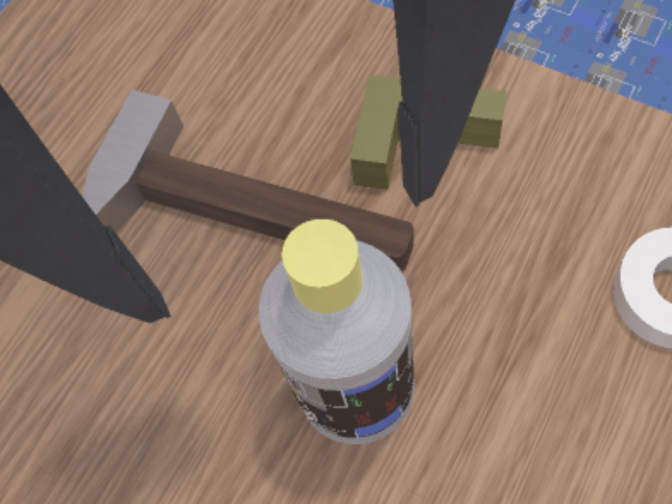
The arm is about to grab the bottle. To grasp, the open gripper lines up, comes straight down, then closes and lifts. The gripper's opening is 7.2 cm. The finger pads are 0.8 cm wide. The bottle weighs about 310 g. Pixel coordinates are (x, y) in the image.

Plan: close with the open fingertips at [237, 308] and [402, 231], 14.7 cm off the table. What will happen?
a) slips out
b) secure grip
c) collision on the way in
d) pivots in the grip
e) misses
b
